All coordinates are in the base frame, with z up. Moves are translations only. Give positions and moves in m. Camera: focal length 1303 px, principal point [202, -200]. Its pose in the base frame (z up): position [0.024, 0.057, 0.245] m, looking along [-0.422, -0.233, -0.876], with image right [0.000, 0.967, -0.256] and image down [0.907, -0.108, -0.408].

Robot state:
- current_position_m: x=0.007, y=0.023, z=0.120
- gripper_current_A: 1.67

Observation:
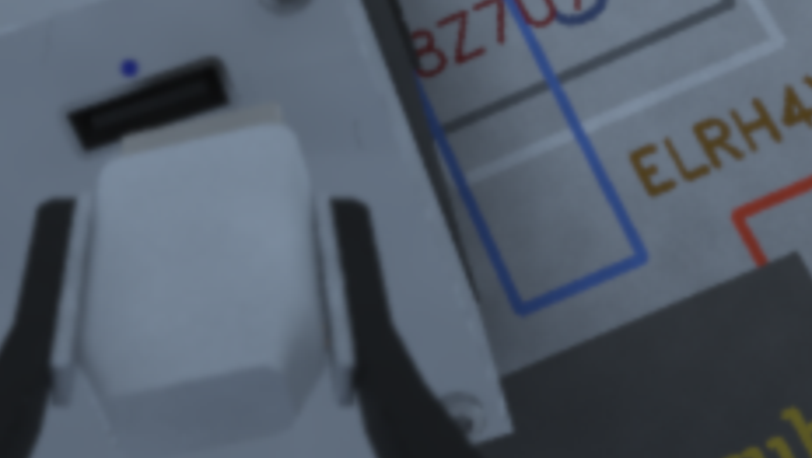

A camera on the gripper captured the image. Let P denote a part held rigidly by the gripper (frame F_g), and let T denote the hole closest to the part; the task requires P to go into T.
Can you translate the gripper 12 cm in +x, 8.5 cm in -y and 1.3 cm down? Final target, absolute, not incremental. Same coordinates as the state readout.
x=0.127, y=-0.062, z=0.107

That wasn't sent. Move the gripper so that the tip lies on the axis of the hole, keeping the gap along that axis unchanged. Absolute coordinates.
x=0.007, y=0.017, z=0.121
